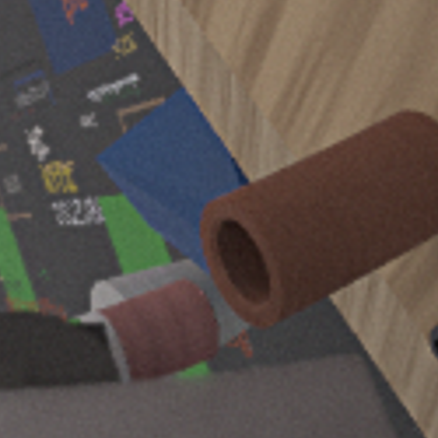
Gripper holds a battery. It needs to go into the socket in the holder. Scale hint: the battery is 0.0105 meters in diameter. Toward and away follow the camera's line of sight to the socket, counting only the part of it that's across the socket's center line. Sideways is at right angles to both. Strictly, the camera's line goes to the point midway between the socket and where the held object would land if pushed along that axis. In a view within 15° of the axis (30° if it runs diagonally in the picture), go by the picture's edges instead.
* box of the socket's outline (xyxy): [212, 221, 267, 307]
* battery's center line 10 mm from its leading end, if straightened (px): (124, 351)
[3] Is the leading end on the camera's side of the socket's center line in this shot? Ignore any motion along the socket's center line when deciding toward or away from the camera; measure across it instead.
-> yes
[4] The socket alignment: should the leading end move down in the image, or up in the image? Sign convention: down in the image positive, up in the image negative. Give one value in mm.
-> -3.9
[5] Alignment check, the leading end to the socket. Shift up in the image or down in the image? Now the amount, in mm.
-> 3.9 mm up
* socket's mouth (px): (239, 264)
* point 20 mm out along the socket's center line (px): (96, 328)
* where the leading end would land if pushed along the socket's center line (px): (259, 288)
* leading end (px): (198, 318)
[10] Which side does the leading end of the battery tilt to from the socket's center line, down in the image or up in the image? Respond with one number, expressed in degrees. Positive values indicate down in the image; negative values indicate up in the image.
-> +2.9
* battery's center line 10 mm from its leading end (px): (123, 347)
